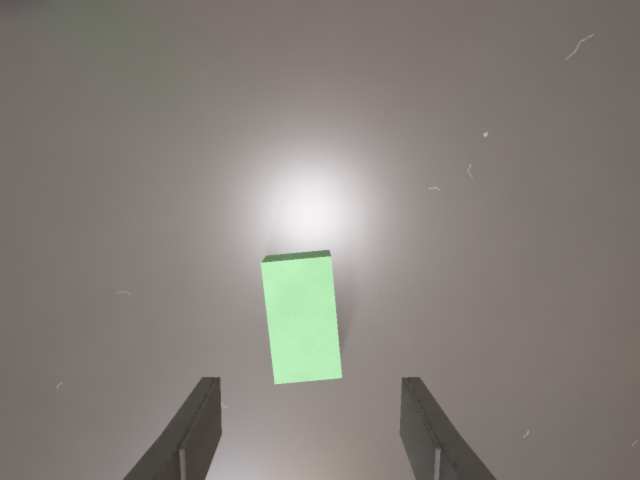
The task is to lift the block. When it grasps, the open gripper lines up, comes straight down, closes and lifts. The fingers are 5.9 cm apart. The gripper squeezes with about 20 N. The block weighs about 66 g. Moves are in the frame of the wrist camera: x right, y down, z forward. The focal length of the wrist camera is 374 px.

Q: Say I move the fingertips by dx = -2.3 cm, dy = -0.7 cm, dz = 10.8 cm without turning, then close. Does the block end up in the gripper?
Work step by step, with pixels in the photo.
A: Open fingertips: (230, 316) and (326, 316)
Their height above the table: 1.3 cm
Way in: a finger hits the block at (328, 306).
Answer: No

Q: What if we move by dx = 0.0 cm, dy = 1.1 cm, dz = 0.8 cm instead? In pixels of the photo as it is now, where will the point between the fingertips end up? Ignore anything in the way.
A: (311, 427)

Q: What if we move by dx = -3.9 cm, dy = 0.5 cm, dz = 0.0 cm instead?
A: (193, 419)

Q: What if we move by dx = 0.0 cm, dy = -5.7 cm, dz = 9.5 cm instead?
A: (315, 235)
